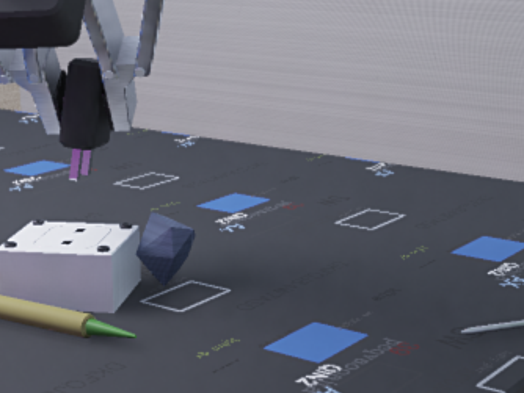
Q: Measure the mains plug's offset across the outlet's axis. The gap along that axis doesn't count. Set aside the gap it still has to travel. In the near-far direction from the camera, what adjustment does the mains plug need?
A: Move it nearer the camera.
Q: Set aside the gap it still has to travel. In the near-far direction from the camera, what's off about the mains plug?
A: It's too far from the camera.
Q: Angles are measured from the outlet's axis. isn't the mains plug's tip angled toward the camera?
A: yes
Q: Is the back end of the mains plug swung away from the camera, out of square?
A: Yes
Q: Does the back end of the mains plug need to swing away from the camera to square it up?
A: No
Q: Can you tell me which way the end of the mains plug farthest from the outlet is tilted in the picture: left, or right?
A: Right
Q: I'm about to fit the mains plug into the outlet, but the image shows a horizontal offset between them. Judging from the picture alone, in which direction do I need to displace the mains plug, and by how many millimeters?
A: Left, 4.8 mm.
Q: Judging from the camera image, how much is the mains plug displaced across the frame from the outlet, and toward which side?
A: 4.8 mm toward the right
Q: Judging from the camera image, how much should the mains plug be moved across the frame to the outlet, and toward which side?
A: 4.8 mm toward the left
